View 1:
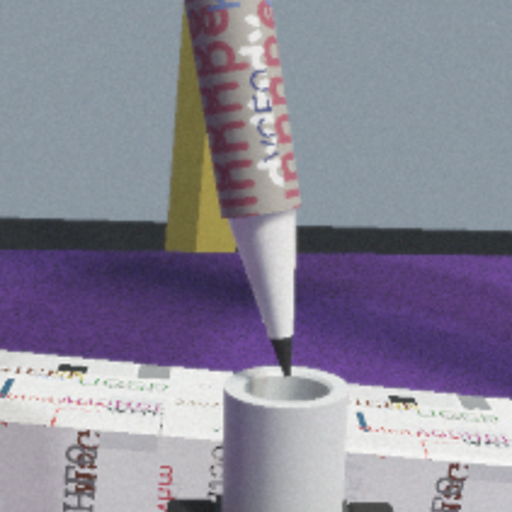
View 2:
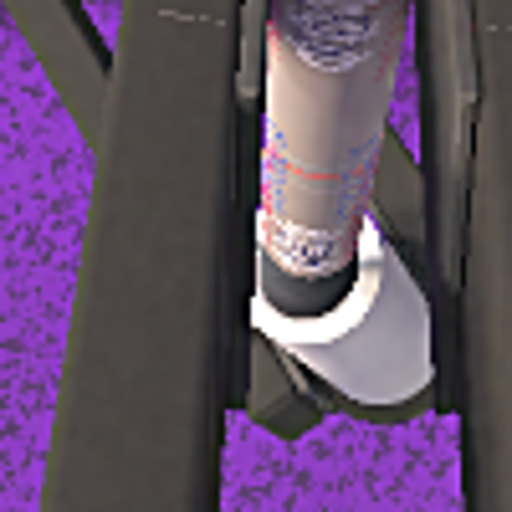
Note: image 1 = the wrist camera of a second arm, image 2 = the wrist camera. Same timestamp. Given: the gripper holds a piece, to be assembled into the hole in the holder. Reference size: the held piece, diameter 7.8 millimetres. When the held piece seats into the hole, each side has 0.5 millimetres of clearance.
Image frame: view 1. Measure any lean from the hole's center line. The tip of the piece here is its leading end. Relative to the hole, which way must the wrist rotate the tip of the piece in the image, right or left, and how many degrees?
Left, 10.8 degrees
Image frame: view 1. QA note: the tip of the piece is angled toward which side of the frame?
Right
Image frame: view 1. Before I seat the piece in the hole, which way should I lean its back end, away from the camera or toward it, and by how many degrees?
Toward the camera, by 5.9 degrees.
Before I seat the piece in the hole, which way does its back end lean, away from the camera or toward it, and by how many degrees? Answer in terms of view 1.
Away from the camera, by 5.9 degrees.
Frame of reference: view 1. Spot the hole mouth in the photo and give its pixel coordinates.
[286, 386]
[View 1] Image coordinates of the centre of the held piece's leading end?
[287, 375]
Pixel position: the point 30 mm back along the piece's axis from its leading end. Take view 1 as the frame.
[237, 61]
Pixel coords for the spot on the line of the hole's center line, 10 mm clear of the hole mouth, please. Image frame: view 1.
[290, 288]
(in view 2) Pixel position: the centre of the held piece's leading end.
[307, 268]
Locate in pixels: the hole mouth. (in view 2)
[307, 266]
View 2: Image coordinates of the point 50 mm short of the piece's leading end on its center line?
[326, 114]
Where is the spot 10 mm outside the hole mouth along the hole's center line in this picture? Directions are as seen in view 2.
[283, 243]
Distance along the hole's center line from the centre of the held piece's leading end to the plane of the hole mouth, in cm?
0.09 cm
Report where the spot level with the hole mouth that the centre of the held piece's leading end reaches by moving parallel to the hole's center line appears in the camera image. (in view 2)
[309, 270]
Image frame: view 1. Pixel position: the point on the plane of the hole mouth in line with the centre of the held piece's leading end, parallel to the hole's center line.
[287, 384]
